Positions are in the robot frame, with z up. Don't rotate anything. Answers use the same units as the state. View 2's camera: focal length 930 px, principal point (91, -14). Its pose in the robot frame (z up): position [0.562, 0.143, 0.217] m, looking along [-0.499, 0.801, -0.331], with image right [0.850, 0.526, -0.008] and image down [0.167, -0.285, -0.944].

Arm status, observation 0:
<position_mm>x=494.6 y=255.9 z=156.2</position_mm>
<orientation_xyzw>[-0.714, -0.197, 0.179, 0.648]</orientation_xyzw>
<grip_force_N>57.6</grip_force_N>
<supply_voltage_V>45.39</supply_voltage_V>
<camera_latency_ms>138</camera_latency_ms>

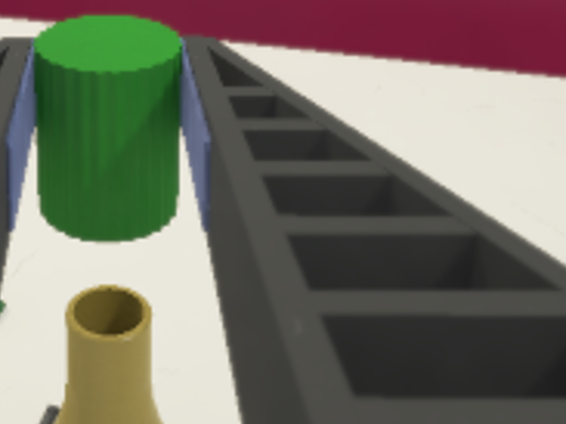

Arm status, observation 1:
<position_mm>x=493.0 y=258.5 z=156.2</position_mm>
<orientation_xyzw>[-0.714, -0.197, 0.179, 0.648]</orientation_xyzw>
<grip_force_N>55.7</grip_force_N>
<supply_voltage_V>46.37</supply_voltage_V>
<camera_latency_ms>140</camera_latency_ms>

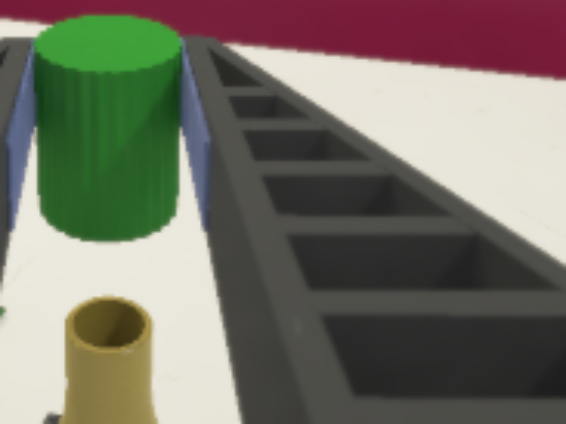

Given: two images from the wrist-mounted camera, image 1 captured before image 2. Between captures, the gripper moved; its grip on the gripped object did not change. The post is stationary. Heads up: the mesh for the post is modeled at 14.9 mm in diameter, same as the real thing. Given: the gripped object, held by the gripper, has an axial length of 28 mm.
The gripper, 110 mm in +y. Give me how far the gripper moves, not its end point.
x=0.0 y=110.0 z=0.0

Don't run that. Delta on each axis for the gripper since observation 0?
x=-1.6 y=2.6 z=0.0
